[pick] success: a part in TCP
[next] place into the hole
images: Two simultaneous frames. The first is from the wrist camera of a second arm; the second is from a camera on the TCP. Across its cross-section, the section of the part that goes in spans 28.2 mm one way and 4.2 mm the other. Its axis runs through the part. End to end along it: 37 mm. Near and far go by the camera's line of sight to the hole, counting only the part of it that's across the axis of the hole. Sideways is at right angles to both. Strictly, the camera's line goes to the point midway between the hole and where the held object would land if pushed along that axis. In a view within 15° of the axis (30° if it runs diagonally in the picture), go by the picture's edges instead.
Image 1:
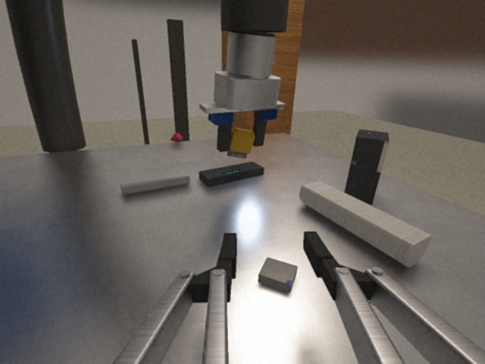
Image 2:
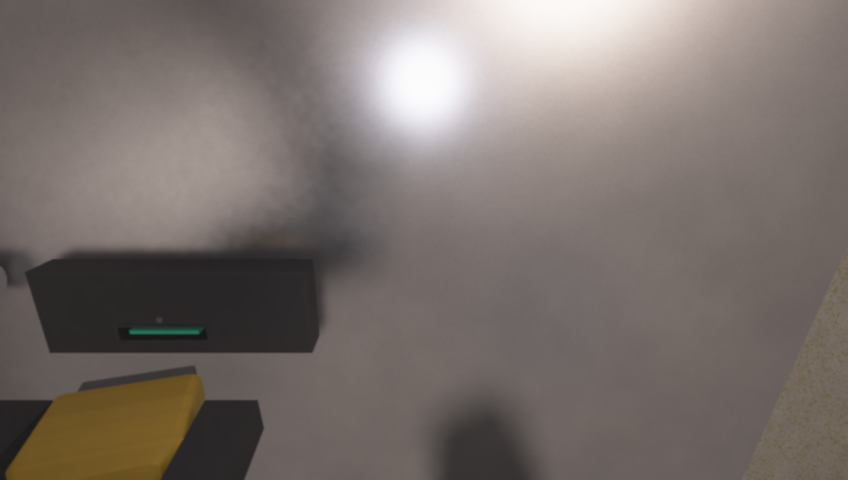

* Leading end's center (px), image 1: (236, 156)
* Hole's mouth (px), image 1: (232, 171)
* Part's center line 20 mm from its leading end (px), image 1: (240, 142)
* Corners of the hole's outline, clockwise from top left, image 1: (222, 172), (240, 169), (242, 170), (223, 173)
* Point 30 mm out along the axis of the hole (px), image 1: (232, 150)
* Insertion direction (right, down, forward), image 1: [-0.03, 0.91, 0.41]
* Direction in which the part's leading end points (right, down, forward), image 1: [-0.29, 0.91, 0.30]
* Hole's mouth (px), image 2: (162, 333)
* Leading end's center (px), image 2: (142, 378)
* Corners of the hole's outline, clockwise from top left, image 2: (117, 327), (205, 327), (207, 339), (120, 339)
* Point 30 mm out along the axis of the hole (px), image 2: (100, 394)
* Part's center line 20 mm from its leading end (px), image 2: (118, 431)
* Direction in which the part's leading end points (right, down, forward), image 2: [-0.27, -0.36, 0.89]
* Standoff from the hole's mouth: 20.5 mm
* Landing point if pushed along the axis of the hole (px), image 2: (179, 339)
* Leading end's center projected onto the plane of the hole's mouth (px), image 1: (236, 171)
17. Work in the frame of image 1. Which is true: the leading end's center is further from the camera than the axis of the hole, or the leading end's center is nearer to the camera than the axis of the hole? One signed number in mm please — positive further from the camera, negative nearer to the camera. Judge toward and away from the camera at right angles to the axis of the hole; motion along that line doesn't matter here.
0.5
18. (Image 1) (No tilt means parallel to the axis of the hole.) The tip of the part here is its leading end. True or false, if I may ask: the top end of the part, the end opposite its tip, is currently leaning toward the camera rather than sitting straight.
False
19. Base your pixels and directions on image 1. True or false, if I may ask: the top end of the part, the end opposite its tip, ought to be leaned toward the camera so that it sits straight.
True
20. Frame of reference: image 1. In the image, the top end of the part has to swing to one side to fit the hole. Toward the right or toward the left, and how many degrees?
Toward the left, 15°
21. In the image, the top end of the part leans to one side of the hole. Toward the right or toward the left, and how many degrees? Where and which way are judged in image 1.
Toward the right, 15°
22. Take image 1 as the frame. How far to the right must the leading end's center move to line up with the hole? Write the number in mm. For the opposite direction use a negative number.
-5.4
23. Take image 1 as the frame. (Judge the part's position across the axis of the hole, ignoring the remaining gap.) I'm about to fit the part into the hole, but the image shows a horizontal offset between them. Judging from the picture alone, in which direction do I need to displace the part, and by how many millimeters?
Left, 5.4 mm.
